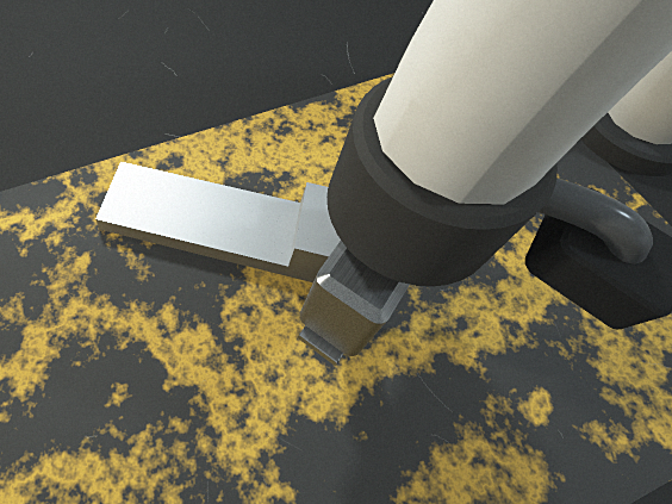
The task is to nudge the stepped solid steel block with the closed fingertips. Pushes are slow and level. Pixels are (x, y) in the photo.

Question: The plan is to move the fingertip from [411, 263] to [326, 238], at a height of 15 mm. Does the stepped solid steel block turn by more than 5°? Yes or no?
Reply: No
